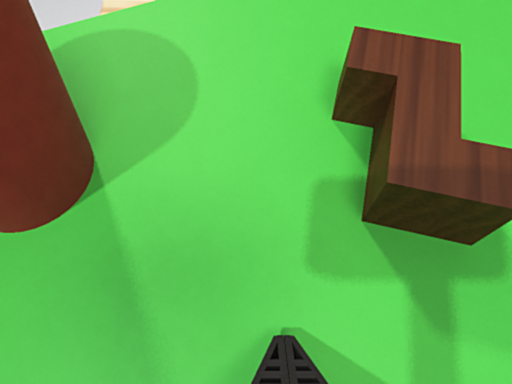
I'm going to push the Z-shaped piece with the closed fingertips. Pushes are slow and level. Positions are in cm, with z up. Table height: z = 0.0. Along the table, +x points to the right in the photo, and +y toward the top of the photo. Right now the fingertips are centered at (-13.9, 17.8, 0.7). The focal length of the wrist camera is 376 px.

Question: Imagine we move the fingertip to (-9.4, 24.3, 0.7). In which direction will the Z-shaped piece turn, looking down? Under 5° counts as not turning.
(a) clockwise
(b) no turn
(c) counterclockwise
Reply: b

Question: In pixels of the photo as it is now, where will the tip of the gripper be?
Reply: (385, 175)

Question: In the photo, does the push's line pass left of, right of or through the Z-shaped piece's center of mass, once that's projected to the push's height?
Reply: Through it
